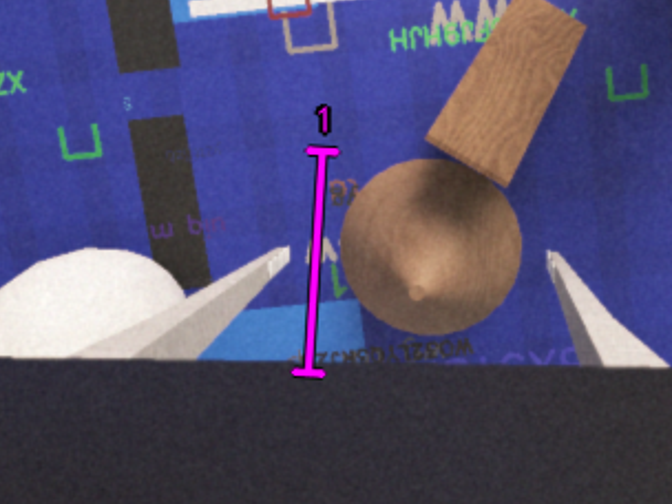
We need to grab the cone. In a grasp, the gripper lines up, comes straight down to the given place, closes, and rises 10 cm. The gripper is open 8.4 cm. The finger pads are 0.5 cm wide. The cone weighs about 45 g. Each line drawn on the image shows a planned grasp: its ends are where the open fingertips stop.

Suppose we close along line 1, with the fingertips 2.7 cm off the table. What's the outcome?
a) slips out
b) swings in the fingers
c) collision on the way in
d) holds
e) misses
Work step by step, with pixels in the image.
Open fingertips: (308, 372) and (322, 151)
Way in: clear.
Between the pads: nothing. They close 2.0 cm to the side of it.
Answer: e
